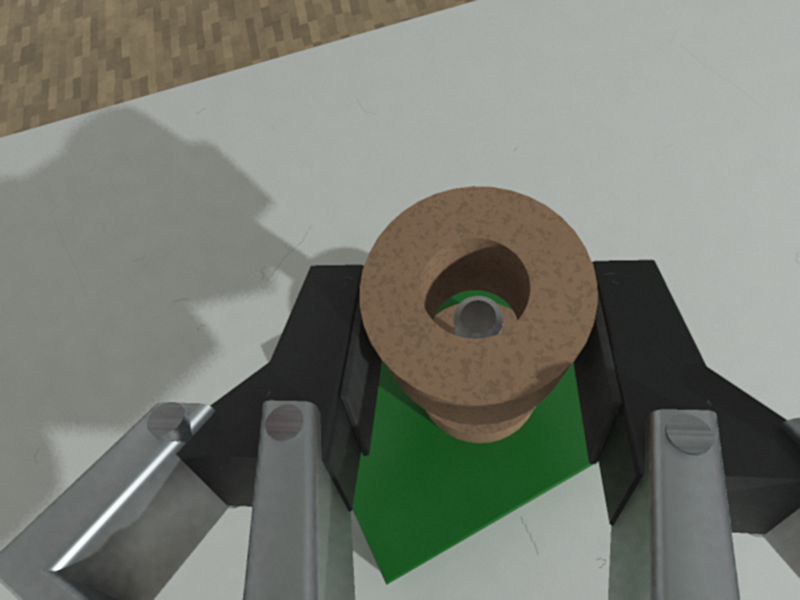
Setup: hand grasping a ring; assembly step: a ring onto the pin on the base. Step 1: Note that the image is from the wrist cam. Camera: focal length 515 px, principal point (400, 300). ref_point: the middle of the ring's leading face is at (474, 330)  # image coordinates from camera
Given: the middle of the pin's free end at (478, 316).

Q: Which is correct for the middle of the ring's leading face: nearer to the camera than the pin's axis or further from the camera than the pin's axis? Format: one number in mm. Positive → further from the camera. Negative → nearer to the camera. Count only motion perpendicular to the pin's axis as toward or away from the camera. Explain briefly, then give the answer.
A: Lower end at (474, 330), pin at (478, 316)
Gap along the axis ≈ 0.2 mm
Pushed straight on, it lands at (474, 330)
Its miss has a component of 14.0 px nearer to the camera
Scale that way ≈ 5.47 px/mm
Offset = 14.0 / 5.47 = 2.6 mm
So: -2.6

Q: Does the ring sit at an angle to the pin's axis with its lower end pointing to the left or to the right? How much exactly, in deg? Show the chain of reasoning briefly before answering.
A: Lower end at (474, 330)
10 mm back along its center line: (474, 310)
If it were straight, that would be at (474, 310)
The difference has a component of 0.1 px to the right
At about 6.53 px/mm, that's 0.1 / 6.53 = 0.0 mm
Its top leans asin(0.0 / 10) = 0° that way
So: 0°
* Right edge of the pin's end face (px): (496, 316)
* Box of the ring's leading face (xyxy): [383, 247, 571, 424]
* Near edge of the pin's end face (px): (478, 333)
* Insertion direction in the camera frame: [0.14, 0.36, 0.92]
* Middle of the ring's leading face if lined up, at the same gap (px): (478, 316)
